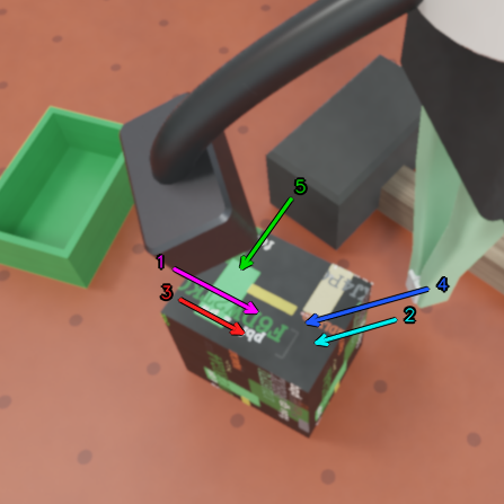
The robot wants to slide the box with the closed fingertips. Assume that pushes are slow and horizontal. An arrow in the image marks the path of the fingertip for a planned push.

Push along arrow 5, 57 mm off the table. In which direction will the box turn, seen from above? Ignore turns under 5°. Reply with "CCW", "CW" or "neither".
CCW

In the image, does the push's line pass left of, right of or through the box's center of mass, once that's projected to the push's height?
Left of it

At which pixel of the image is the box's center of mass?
(272, 330)

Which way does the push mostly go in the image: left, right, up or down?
down

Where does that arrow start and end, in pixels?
From (291, 199) to (242, 267)
